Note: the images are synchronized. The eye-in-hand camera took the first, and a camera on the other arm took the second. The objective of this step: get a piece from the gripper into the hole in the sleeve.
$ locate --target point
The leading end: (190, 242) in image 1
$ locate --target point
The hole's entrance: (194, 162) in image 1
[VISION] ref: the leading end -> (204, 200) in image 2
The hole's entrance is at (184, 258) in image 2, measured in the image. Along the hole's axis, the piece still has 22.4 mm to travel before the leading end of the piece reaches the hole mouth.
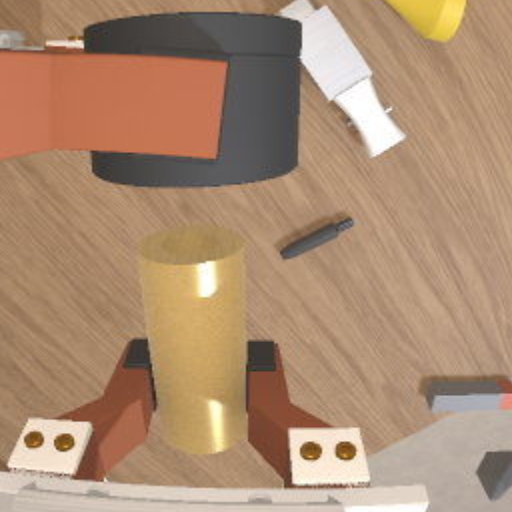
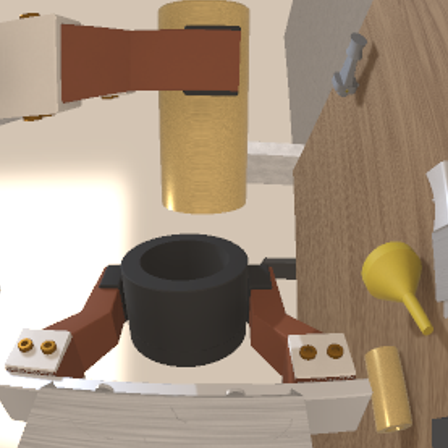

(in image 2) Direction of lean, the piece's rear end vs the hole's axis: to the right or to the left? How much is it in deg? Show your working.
Leading end at (204, 200)
50 mm back along its center line: (203, 45)
If it were straight, that would be at (202, 45)
The difference has a component of 1.5 px to the right
At about 3.32 px/mm, that's 1.5 / 3.32 = 0.5 mm
Its rear end leans asin(0.5 / 50) = 1° that way, so its leading end points to the left
=> Right, 1 deg
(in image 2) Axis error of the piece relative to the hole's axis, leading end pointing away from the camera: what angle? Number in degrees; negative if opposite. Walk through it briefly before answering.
If it were straight, the piece would be seen about 72° from end-on
It's seen about 73° from end-on
Its rear end leans 73 - 72 = 1° further from the camera, so its leading end points nearer to the camera
=> -1
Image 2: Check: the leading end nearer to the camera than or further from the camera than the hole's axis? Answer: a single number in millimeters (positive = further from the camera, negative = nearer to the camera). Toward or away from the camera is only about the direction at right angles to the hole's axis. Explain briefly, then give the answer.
Image 2: leading end at (204, 200), hole at (184, 258)
Image 1: leading end at (190, 242), hole at (194, 162)
Let g be the gap along the axis, d the offset away from image 2's camera, and s the offset to the right in image 2
s ≈ 7.4 mm
In image 2 it looks 18.5 mm out along the axis: 0.9 g + 0.44 d - 0.01 s = 18.5
In image 1 it looks -1.8 mm across the axis (right is positive): 0.98 d + 0.19 s = -1.8
Solving: g = 22.2 mm, d = -3.3 mm
=> -3.3
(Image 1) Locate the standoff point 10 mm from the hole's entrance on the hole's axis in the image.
(196, 204)
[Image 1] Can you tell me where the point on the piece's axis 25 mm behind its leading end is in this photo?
(196, 326)
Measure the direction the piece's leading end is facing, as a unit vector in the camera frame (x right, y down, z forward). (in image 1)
[-0.02, -0.86, -0.52]
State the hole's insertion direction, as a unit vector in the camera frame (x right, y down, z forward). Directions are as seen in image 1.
[0.00, -0.86, -0.51]
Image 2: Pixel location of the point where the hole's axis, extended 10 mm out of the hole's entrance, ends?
(183, 232)
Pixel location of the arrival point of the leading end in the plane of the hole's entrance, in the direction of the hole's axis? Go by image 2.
(205, 261)
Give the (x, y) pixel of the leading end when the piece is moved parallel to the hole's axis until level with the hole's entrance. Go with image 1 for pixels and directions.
(187, 156)
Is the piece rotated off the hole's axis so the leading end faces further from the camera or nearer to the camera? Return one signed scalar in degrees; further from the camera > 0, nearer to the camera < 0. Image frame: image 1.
0
